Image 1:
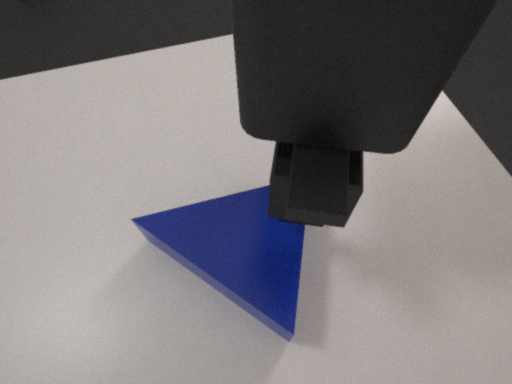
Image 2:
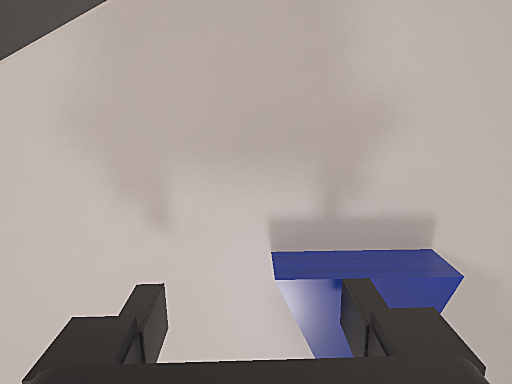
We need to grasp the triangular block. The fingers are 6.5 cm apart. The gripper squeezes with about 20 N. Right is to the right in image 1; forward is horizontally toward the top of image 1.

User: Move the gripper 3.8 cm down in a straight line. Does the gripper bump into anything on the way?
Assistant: Yes.
